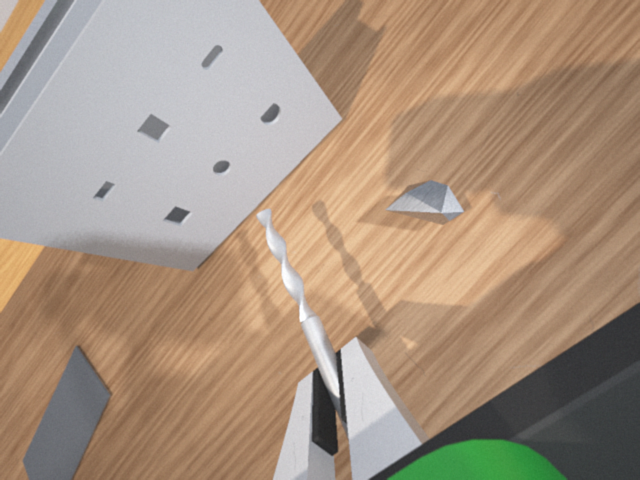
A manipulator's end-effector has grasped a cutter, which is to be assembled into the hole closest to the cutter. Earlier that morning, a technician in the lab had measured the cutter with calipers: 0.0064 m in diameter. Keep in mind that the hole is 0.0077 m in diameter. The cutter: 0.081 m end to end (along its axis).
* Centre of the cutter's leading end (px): (263,212)
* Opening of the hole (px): (222,168)
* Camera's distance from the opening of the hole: 13.5 cm
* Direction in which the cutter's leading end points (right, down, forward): [-0.41, -0.79, 0.45]
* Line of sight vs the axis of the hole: 41°
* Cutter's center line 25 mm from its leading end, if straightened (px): (294,261)
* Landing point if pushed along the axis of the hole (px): (234,167)
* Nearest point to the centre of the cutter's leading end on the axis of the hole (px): (250,214)
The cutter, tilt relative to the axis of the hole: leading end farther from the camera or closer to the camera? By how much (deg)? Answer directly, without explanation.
3° closer
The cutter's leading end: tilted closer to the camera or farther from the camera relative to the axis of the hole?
Closer
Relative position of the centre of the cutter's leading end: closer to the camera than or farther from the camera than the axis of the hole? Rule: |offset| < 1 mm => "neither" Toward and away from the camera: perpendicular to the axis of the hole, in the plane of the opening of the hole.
Farther
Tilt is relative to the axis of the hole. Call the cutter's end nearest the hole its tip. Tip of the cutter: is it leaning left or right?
Right.
